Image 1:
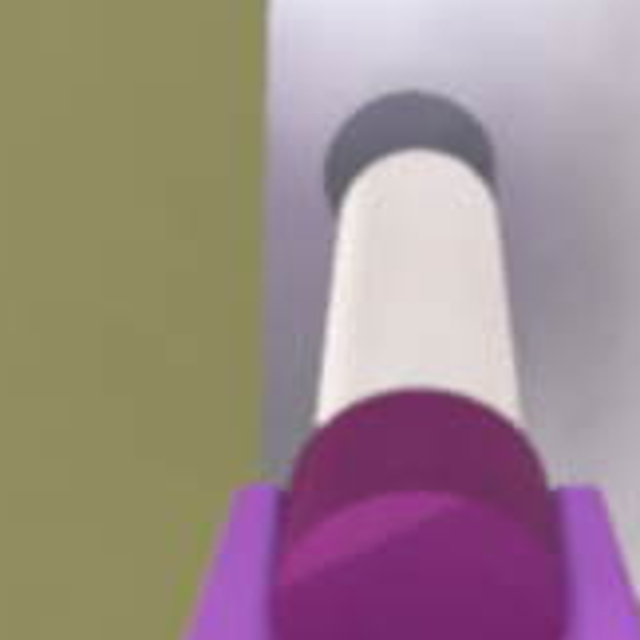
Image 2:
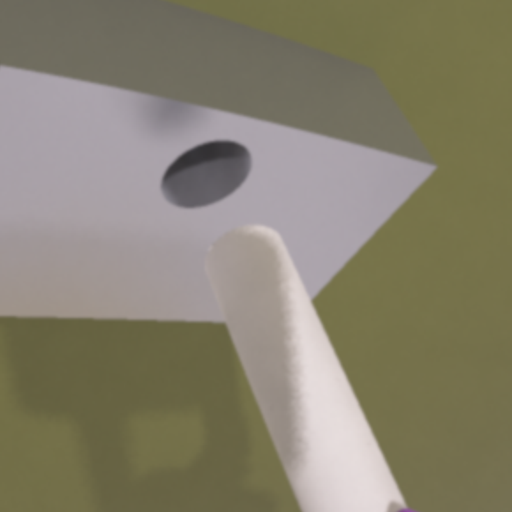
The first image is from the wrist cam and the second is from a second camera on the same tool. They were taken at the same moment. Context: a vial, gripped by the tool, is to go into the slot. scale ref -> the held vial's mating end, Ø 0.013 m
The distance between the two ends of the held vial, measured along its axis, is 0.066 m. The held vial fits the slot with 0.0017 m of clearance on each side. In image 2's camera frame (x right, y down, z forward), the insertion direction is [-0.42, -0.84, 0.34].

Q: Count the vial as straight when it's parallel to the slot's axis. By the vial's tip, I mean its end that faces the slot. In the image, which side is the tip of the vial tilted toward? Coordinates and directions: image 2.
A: Right
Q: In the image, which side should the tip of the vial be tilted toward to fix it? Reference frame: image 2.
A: Left
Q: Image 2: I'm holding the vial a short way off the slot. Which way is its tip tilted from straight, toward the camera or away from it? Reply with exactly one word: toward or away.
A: away
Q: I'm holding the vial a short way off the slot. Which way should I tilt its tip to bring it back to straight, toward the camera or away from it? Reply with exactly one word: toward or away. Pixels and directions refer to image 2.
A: toward
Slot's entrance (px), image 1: [411, 176]
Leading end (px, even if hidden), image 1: [418, 221]
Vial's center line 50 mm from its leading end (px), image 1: [418, 487]
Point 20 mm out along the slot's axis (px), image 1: [419, 230]
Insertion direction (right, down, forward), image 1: [-0.04, -0.23, 0.97]
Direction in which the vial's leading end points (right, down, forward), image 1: [0.00, -0.30, 0.95]
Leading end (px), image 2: [241, 250]
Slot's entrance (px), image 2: [206, 175]
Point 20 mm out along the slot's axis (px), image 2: [248, 265]
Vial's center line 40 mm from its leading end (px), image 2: [334, 466]
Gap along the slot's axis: 16.9 mm
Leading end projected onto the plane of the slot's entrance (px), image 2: [207, 175]
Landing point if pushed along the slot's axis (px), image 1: [412, 175]
